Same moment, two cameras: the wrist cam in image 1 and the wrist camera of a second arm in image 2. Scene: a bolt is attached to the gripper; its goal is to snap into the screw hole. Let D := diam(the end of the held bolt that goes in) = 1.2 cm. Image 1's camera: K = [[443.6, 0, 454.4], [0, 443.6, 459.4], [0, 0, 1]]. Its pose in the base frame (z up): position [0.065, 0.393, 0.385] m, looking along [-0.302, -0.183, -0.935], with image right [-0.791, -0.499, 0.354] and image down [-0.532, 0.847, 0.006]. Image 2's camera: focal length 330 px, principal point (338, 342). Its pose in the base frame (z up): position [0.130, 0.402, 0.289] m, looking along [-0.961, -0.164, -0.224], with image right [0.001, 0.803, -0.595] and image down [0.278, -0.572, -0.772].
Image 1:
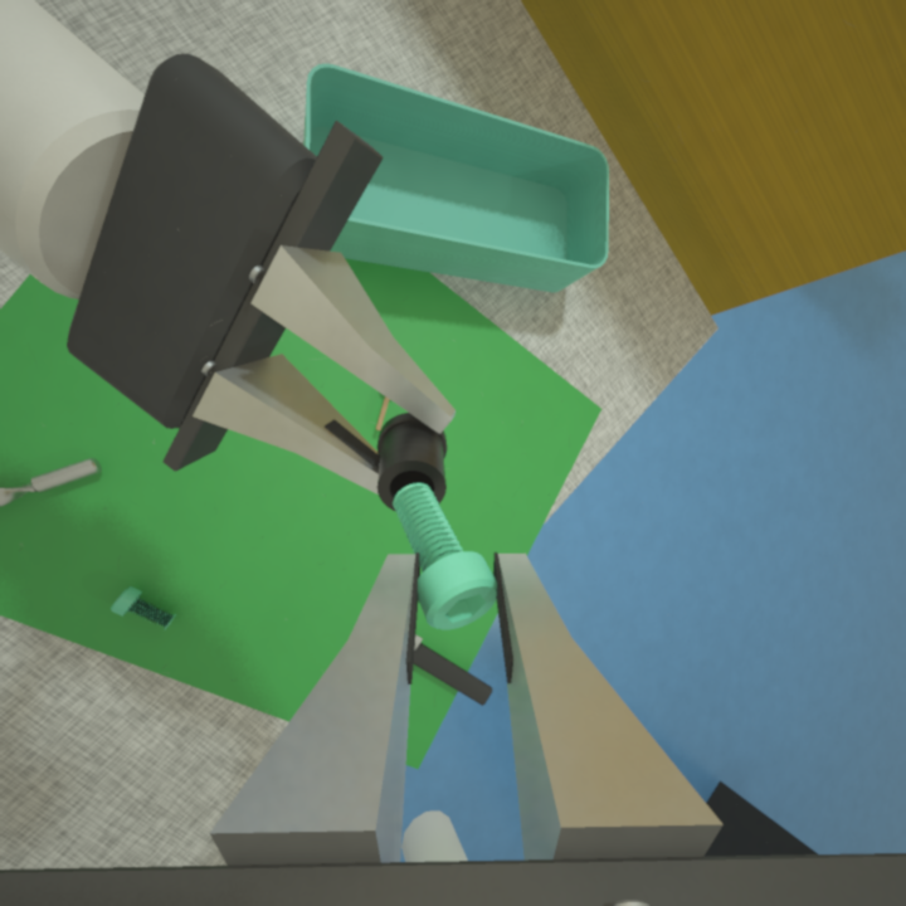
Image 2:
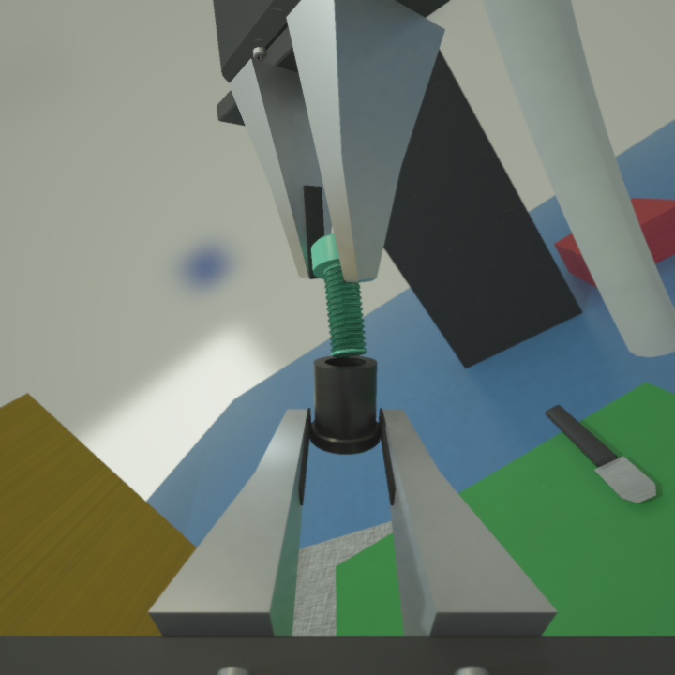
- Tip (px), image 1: (412, 497)
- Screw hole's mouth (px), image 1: (412, 488)
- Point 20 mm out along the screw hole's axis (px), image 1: (411, 537)
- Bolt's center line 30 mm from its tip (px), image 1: (452, 582)
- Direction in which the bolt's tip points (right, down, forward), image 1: [-0.39, -0.63, 0.67]
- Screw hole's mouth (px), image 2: (345, 361)
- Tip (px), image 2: (349, 354)
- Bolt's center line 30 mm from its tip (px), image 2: (340, 266)
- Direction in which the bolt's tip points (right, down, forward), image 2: [0.09, 0.98, -0.18]
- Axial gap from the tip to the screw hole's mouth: 2.1 mm
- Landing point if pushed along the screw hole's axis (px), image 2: (349, 361)
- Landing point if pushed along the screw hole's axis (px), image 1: (412, 493)

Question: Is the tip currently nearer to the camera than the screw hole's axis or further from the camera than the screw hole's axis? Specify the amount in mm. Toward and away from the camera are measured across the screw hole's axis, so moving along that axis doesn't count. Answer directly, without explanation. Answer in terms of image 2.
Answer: Further, 1.0 mm

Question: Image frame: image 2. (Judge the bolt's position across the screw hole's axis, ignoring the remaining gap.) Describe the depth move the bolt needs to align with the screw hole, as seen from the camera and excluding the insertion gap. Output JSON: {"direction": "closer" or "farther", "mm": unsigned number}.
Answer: {"direction": "closer", "mm": 1.0}

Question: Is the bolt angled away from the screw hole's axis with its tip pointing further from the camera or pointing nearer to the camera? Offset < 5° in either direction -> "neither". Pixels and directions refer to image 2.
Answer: Nearer

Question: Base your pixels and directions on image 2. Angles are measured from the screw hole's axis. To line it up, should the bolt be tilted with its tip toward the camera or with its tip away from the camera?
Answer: Tilt it 20° with its tip away from the camera.

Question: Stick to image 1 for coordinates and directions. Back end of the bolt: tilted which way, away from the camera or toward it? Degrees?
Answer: Away from the camera, 7°

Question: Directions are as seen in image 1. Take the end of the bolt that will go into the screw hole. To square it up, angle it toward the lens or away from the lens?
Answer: Away from the lens
